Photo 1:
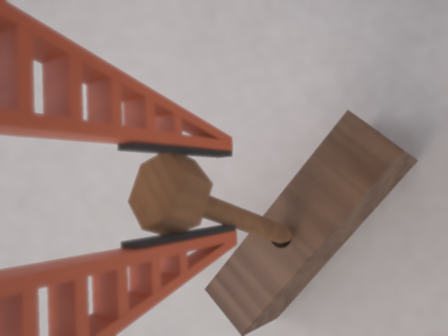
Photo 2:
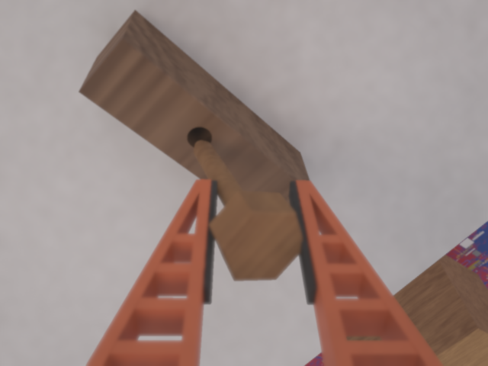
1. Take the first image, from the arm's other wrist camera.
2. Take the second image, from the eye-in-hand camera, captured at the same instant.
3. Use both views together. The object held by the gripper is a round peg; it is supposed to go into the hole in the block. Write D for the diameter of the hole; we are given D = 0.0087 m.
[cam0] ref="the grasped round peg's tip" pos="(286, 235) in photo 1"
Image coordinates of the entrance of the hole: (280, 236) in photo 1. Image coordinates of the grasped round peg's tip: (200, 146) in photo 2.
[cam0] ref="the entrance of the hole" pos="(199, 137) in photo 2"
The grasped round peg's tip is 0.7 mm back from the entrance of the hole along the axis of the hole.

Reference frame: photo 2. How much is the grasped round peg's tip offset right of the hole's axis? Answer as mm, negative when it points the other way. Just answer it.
0

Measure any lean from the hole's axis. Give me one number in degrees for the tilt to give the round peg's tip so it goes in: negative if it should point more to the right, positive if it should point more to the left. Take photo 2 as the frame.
-13°

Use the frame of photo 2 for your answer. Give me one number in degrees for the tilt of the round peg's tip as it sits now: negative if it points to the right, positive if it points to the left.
+13°

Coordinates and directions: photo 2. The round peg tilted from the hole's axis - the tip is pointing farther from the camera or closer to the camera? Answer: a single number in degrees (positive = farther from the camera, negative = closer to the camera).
9

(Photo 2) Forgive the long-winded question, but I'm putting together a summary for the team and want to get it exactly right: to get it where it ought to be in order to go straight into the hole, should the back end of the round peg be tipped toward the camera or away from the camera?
Away

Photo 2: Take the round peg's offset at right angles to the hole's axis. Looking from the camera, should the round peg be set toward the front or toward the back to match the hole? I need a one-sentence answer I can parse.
It should be set toward the front.

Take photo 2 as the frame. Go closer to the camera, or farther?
Closer.

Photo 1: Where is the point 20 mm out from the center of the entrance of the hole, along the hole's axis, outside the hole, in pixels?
(254, 239)

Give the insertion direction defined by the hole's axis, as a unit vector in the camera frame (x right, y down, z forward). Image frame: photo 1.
[0.53, 0.08, 0.84]

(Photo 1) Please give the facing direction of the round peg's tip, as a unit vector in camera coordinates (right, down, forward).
[0.63, 0.31, 0.71]

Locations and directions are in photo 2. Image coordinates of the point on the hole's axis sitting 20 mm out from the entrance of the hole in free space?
(199, 170)

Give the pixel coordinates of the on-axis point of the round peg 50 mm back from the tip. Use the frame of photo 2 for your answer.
(246, 218)

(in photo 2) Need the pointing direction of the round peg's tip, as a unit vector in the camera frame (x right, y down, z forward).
[-0.31, -0.44, 0.84]

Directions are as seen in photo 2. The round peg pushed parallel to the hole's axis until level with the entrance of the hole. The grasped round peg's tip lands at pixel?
(200, 144)

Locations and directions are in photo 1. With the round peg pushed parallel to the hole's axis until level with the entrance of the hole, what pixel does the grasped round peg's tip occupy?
(287, 235)

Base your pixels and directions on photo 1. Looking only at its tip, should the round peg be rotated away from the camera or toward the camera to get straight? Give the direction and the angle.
Away from the camera, 6°
